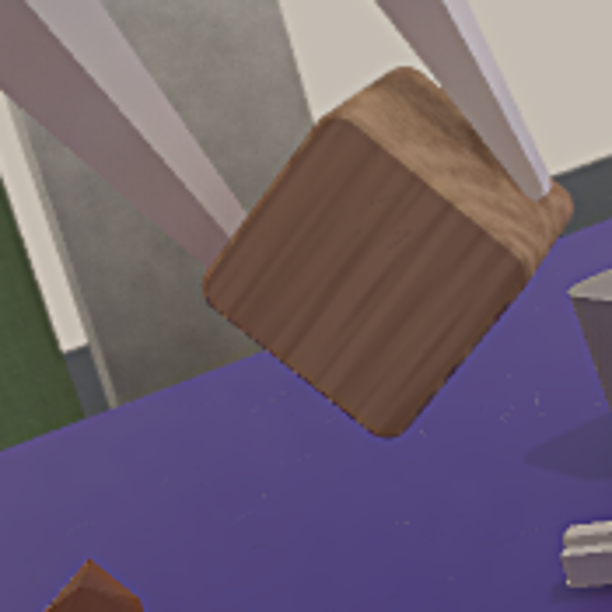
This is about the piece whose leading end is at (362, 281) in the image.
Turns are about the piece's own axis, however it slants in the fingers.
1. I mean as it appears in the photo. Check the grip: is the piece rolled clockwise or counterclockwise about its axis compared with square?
counterclockwise
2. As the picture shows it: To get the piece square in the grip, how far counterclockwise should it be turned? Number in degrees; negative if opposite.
-15.2
